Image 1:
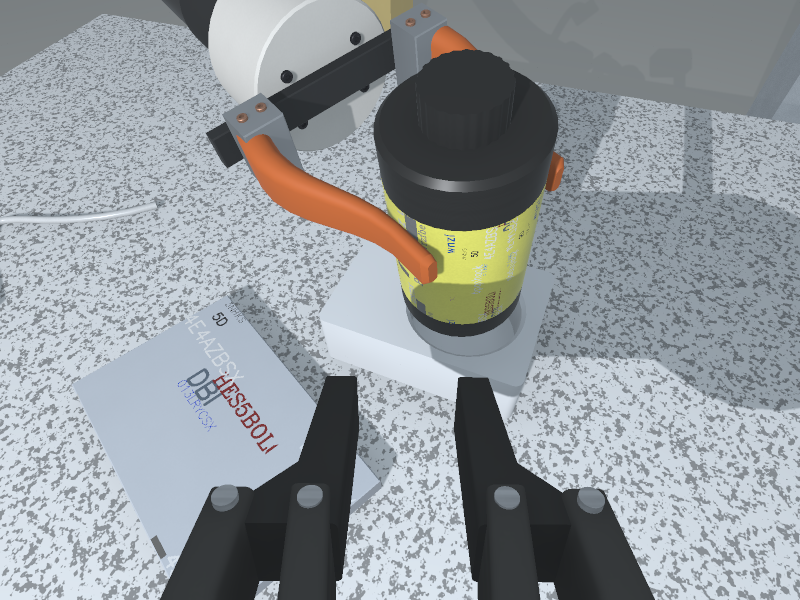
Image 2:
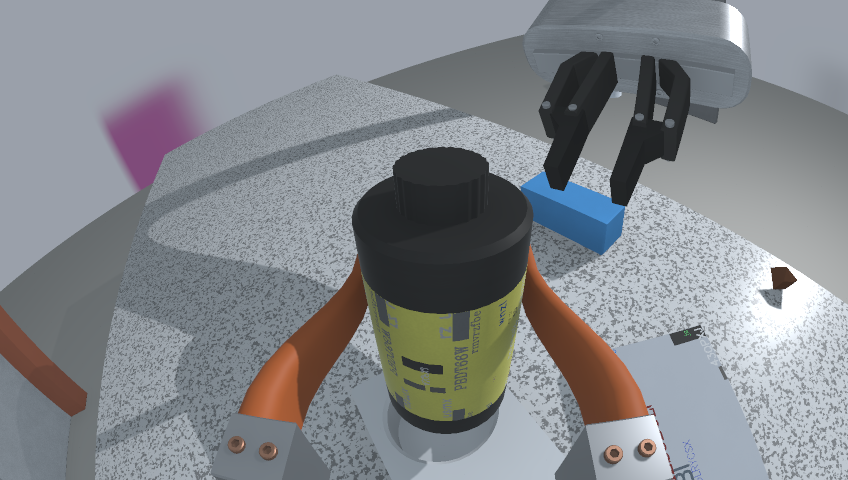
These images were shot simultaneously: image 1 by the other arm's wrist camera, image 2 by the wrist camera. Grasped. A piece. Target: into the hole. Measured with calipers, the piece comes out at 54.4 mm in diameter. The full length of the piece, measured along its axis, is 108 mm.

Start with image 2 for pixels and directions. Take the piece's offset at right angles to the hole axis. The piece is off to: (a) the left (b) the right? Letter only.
b

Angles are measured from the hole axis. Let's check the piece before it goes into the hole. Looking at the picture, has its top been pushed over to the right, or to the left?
Right
